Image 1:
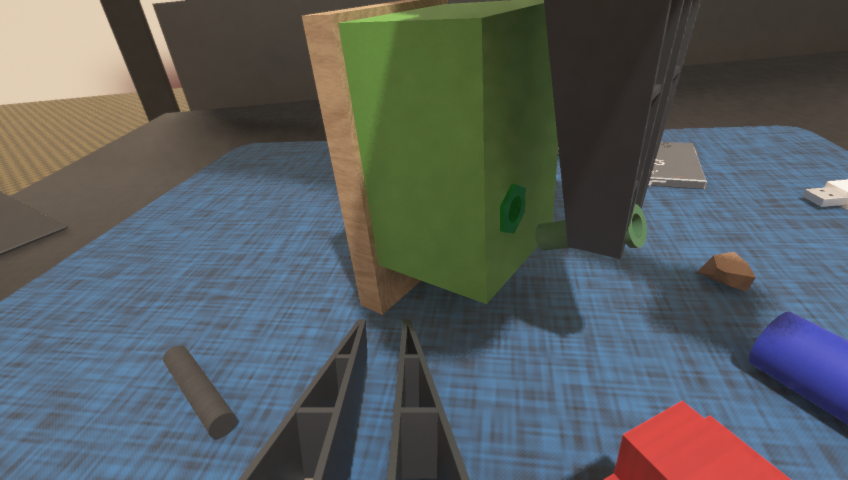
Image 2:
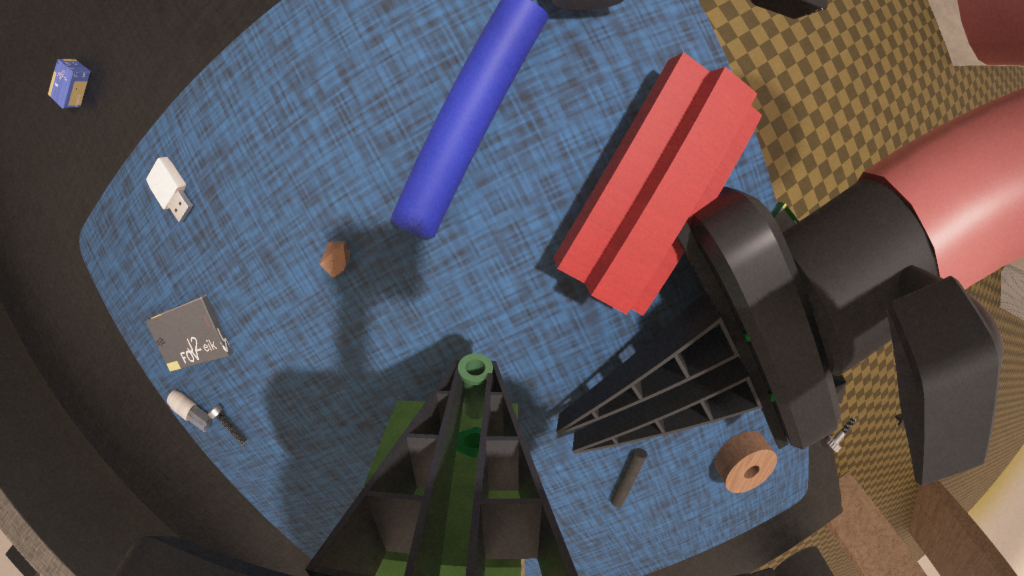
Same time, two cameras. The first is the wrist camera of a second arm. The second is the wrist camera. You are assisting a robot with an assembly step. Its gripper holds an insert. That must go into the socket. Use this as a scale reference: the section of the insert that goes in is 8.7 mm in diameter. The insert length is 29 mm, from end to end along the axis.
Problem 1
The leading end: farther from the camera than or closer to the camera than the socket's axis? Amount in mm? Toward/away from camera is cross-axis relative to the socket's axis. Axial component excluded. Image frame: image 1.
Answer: farther, 3.7 mm

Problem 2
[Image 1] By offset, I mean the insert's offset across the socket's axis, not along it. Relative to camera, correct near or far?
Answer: Near

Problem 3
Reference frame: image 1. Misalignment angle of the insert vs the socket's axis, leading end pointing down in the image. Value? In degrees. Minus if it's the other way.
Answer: +18

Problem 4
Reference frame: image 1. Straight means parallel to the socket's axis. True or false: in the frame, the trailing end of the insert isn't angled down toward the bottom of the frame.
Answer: True

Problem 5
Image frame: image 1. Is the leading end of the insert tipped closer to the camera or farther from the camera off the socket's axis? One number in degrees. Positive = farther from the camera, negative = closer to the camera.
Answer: +16

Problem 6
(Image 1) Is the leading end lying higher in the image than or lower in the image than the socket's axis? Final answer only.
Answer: lower

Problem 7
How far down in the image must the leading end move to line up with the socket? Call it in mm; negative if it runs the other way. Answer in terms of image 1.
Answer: -6.3

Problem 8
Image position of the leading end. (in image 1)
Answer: (543,236)

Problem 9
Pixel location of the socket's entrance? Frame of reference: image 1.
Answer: (515,209)

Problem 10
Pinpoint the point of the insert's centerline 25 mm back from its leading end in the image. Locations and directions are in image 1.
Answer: (622,227)

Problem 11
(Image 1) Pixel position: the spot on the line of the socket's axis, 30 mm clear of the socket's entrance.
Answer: (612,231)

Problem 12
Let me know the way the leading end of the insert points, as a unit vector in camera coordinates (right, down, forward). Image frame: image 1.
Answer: [-0.66, 0.10, 0.75]

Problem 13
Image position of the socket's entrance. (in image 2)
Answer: (475,440)

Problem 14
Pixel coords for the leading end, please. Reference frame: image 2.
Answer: (475,409)

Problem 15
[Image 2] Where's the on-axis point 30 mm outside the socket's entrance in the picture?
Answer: (471,376)

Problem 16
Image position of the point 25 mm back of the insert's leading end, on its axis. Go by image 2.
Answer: (475,374)

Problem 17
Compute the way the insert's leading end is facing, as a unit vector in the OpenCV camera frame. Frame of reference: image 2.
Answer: [-0.07, 0.72, 0.69]

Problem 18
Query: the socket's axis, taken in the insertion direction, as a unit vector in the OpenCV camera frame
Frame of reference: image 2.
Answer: [0.00, 0.94, 0.34]

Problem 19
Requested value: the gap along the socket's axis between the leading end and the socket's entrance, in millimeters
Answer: 9.9 mm

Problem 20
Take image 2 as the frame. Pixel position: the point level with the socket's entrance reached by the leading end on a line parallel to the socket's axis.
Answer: (476,428)

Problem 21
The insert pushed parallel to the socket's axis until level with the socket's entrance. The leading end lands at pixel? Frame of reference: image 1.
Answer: (514,229)

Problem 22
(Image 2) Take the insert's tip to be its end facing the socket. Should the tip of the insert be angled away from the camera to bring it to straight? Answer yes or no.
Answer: no
